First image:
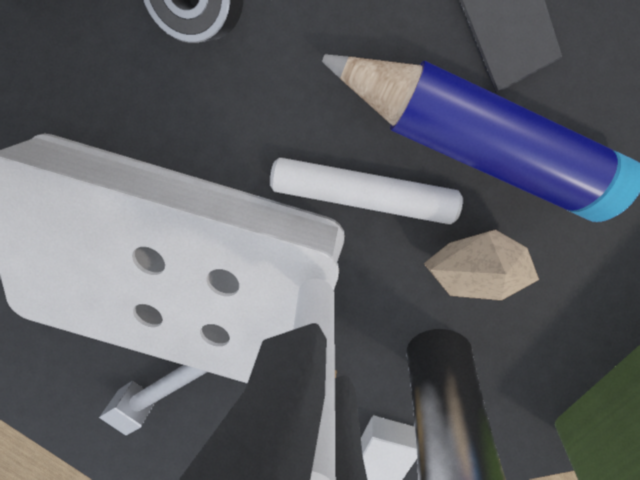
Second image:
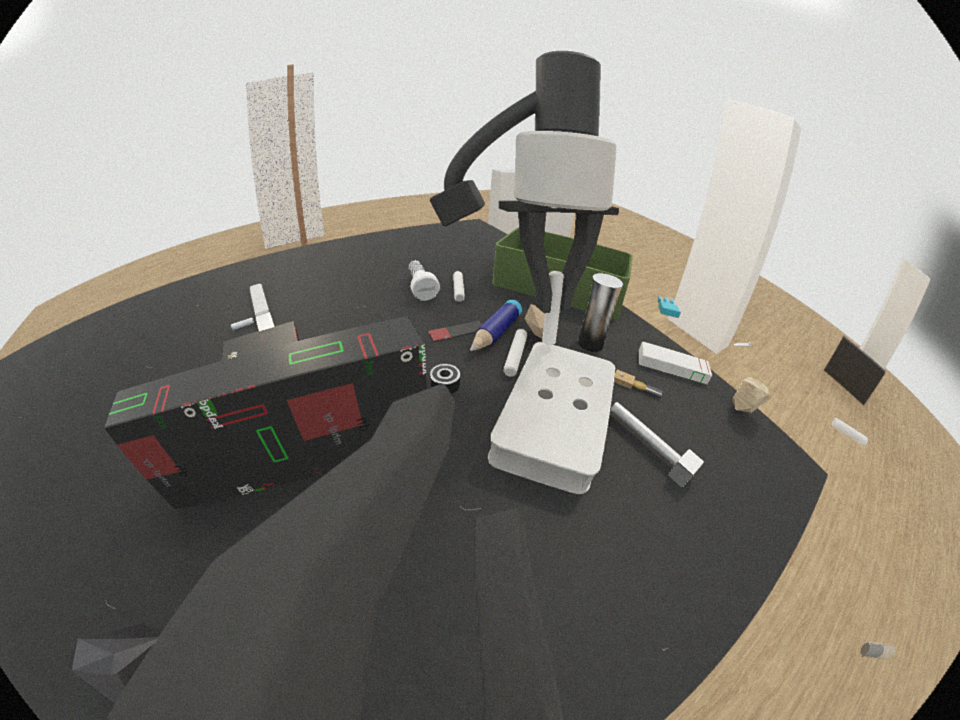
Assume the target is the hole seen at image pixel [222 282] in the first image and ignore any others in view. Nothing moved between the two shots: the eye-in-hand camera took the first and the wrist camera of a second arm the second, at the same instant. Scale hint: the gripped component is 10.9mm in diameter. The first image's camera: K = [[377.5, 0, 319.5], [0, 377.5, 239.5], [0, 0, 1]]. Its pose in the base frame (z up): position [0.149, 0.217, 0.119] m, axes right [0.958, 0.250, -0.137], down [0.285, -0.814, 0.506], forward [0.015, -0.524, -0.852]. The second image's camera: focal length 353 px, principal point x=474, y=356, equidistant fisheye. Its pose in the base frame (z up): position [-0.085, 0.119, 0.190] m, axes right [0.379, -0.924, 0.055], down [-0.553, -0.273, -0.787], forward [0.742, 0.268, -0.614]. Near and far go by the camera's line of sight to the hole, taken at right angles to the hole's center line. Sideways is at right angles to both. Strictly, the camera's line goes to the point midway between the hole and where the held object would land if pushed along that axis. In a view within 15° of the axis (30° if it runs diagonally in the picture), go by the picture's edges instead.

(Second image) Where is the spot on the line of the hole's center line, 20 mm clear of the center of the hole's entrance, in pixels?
x=558, y=351

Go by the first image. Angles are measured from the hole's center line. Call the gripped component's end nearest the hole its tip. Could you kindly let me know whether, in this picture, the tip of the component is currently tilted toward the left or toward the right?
The tip is tilted toward the left.

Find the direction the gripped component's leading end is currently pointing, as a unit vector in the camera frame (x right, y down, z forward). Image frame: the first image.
[0.03, -0.46, 0.89]

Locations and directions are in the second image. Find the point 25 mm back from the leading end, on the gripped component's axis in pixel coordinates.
x=552, y=314

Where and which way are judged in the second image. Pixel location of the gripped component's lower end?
x=548, y=342

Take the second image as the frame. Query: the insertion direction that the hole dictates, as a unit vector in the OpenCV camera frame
[-0.05, 0.79, 0.61]

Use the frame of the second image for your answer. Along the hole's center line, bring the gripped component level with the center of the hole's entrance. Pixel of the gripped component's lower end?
x=547, y=347

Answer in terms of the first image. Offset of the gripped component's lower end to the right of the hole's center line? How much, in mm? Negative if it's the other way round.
28.4

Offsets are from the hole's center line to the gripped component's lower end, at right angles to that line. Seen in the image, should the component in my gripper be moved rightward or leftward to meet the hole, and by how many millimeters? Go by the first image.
Leftward, 28.4 mm

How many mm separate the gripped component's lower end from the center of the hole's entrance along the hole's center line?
4.3 mm

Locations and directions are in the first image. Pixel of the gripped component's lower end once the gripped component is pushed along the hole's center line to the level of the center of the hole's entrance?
x=318, y=282

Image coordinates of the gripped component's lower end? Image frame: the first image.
x=316, y=291

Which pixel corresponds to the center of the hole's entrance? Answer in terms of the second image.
x=553, y=372

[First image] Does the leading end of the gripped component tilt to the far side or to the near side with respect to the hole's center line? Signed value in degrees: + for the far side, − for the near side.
6

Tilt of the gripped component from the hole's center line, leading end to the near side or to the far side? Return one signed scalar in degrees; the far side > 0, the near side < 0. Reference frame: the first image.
6

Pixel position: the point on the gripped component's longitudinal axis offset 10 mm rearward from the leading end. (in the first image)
x=314, y=311

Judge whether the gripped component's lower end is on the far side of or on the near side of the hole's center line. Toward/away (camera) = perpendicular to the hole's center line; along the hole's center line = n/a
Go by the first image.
Near side

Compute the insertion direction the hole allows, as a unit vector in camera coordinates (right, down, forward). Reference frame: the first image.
[0.14, -0.51, 0.85]

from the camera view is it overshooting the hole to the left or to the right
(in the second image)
to the left

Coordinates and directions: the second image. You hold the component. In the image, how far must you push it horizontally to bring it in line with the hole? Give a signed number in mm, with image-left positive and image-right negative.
-8.9 mm

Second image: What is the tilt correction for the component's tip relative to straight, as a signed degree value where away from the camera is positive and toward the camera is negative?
+6°

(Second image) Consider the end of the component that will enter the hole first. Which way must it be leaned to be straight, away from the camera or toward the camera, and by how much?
Away from the camera, 6°
